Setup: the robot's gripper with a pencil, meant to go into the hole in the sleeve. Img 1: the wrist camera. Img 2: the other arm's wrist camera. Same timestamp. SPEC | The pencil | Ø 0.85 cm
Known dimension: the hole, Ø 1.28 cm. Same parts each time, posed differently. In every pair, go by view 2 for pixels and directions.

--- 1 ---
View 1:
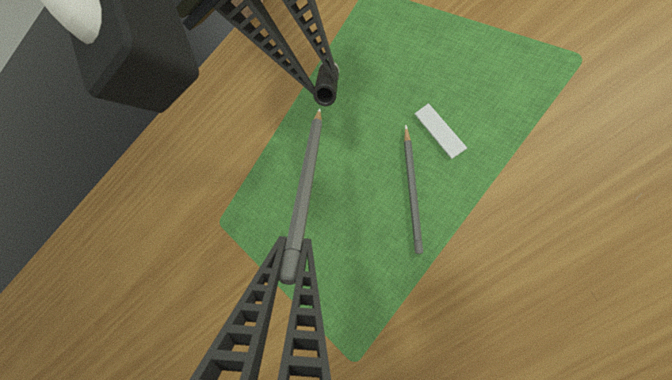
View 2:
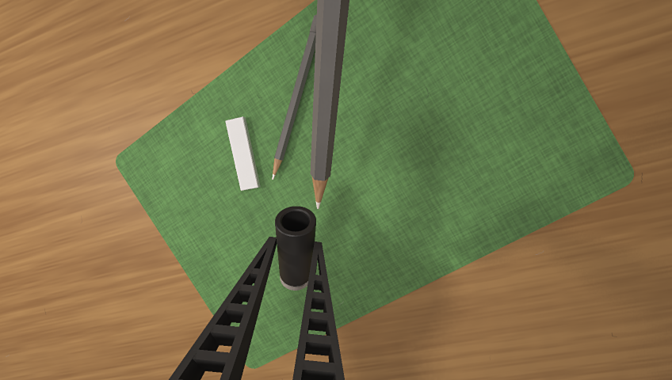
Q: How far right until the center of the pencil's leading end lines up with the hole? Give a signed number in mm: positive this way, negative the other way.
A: -10.0

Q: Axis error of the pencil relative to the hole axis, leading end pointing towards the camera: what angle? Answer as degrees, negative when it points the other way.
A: 0.0

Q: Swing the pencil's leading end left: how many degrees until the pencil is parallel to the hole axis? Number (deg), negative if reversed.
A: 0.0

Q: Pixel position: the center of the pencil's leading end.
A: (317, 208)

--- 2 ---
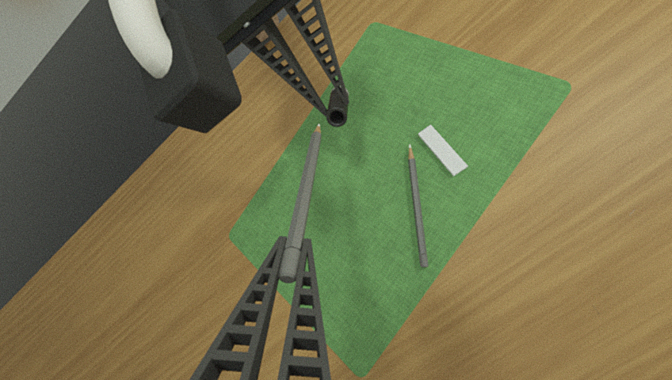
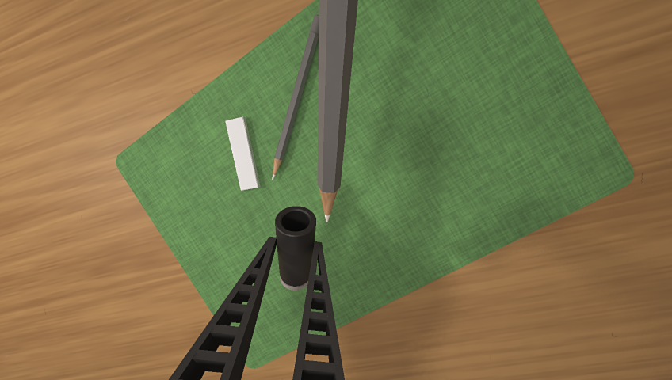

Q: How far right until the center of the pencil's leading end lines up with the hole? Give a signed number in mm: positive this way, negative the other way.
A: -13.7

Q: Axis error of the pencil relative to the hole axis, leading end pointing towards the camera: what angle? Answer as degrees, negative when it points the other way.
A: -1.3

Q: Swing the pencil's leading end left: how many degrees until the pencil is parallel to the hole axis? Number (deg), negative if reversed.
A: 2.4

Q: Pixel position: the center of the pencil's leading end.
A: (327, 221)

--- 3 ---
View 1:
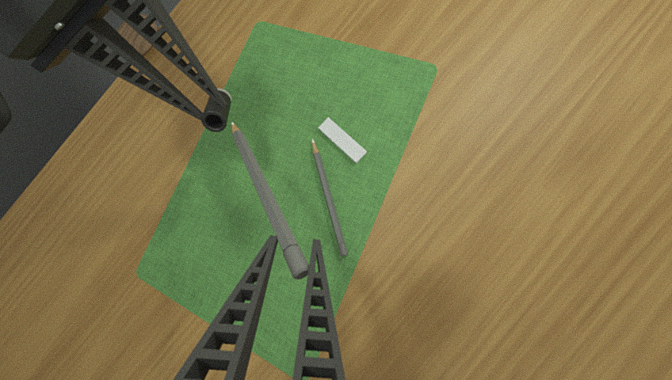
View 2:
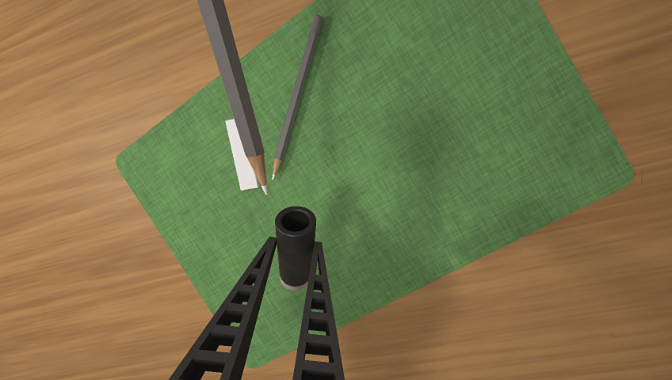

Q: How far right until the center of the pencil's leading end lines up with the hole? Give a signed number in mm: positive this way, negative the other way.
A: 12.2

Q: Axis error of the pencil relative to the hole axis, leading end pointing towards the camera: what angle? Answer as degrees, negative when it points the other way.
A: 13.4

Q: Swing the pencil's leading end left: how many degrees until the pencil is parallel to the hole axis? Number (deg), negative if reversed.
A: 9.4

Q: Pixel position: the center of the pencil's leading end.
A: (266, 194)

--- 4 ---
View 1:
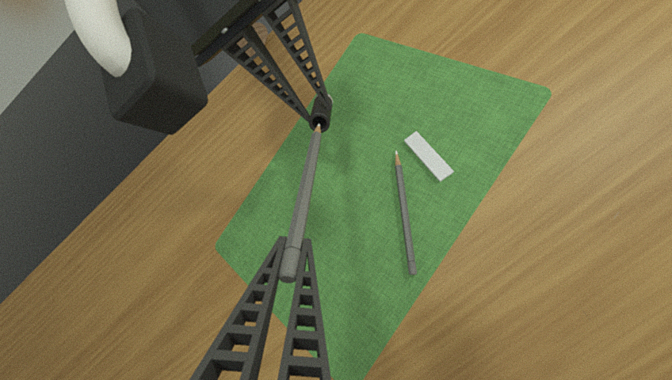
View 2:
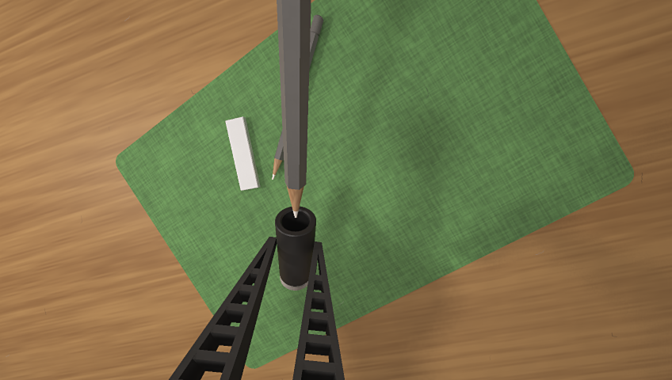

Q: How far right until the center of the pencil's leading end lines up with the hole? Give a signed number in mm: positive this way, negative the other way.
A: 0.0

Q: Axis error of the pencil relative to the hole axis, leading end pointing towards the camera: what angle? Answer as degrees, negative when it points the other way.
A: 0.0

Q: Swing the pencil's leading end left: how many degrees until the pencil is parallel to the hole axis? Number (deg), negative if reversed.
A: 0.0

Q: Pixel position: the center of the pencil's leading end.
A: (295, 217)
